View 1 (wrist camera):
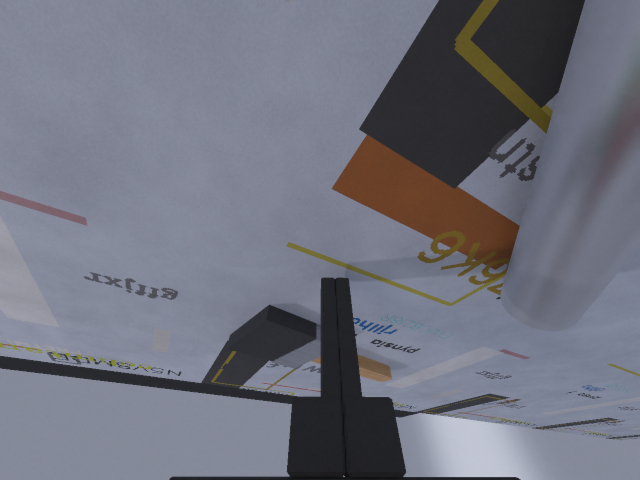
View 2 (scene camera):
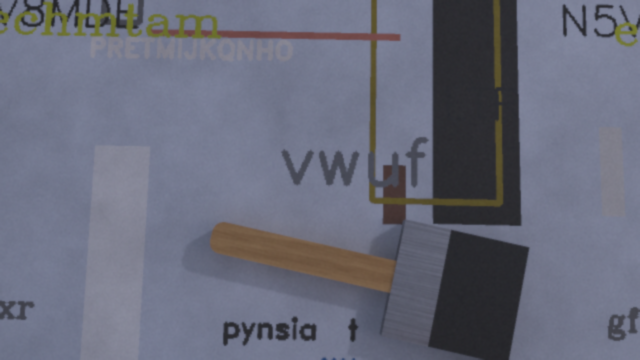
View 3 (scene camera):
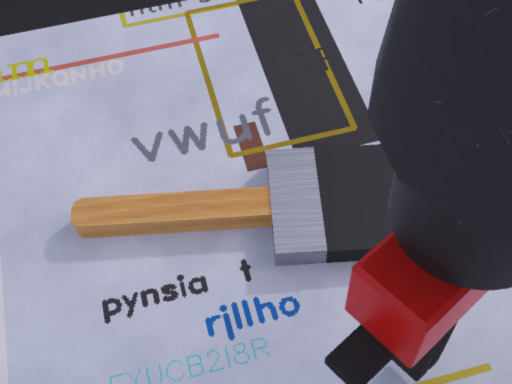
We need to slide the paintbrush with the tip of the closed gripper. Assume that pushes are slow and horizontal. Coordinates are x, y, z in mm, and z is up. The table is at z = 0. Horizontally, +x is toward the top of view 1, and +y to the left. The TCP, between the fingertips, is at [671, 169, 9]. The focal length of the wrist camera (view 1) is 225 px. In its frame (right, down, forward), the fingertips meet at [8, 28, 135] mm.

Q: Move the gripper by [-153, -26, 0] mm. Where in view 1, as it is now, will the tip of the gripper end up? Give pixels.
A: [352, 370]

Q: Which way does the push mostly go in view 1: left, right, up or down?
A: down

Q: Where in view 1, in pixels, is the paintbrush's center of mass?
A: [310, 349]

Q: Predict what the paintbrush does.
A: It slides, and turns clockwise by about 15° (seen from above).
